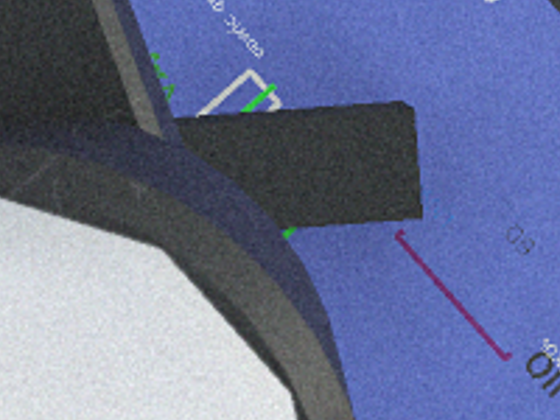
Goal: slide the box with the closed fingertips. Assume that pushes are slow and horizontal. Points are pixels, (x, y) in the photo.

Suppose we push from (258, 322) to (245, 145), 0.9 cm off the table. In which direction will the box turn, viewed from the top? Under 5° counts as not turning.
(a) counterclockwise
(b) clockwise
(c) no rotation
b
